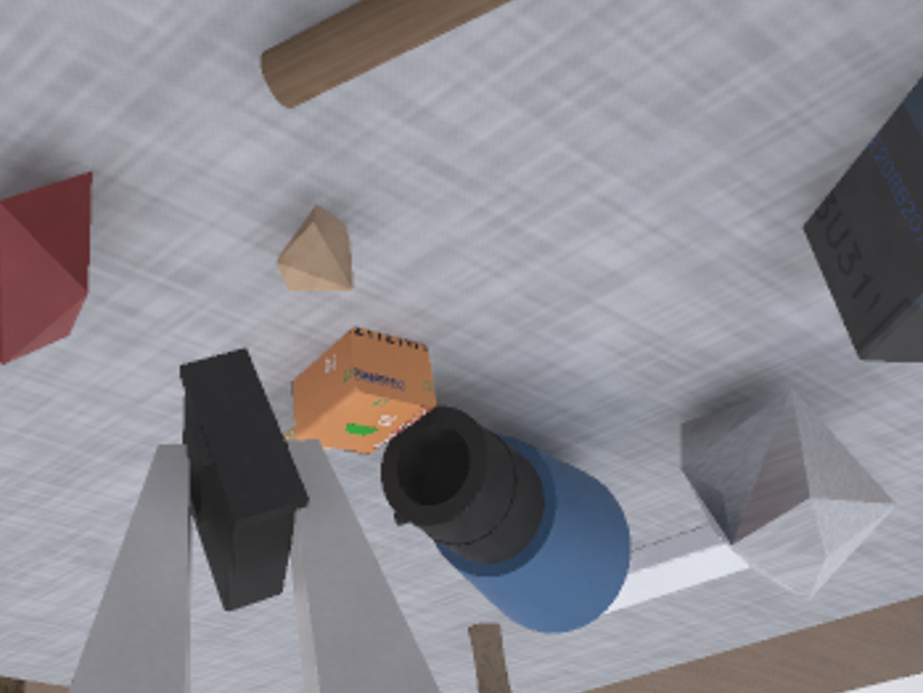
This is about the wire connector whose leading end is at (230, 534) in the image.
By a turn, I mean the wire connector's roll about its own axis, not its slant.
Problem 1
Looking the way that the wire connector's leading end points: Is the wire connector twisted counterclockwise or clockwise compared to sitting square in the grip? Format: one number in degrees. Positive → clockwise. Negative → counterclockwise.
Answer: -17
